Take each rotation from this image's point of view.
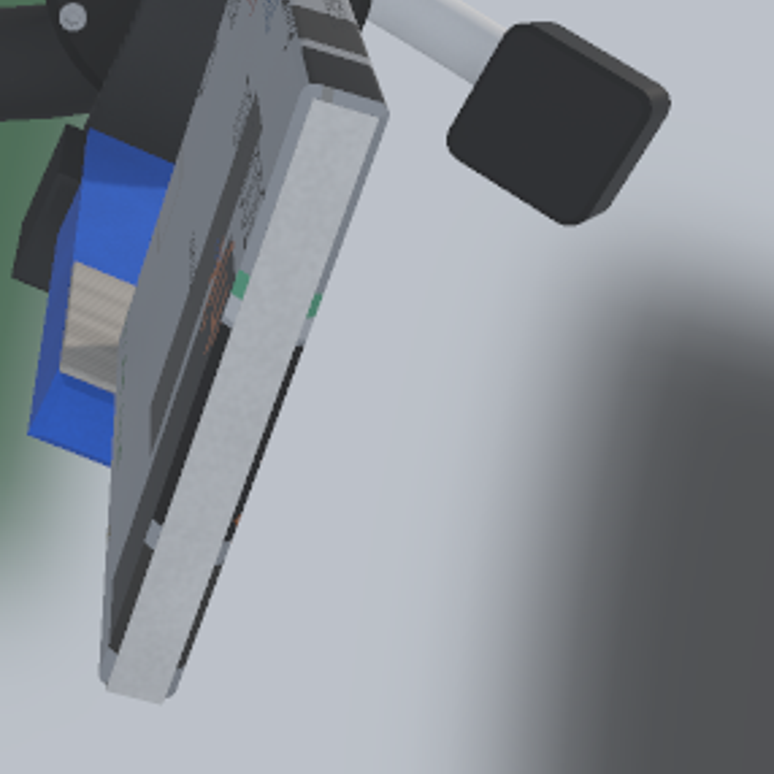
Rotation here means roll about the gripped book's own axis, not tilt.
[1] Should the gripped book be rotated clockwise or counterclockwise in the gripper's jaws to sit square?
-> clockwise
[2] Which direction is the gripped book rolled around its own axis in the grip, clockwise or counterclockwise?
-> counterclockwise
